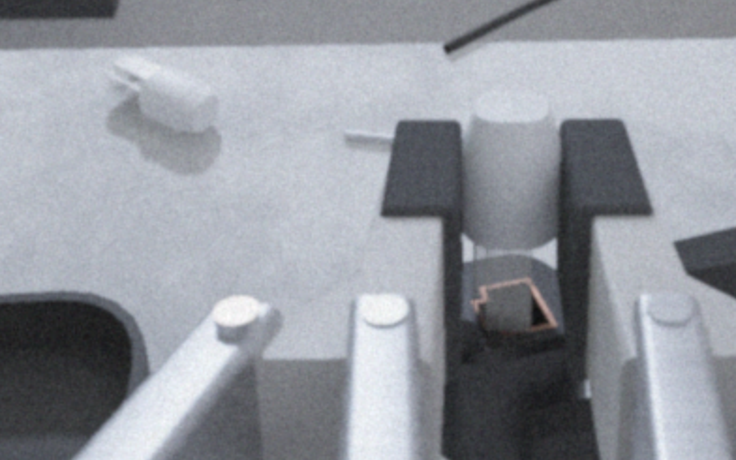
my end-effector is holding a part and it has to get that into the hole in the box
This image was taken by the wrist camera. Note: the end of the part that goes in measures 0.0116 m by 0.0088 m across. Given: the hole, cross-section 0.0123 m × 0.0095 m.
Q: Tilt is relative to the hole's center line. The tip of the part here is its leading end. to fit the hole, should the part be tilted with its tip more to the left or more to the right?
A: right

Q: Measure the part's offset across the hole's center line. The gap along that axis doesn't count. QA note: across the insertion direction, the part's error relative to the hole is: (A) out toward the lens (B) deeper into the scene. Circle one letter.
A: A

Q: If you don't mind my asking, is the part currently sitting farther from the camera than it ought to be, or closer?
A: closer

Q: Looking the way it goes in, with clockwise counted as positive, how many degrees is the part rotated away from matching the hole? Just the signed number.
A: +20

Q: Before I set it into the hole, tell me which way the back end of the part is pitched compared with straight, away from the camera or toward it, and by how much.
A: Toward the camera by 2°

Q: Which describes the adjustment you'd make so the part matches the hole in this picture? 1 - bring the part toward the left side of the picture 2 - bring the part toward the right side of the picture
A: 2

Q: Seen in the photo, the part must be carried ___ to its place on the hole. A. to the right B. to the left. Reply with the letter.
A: A
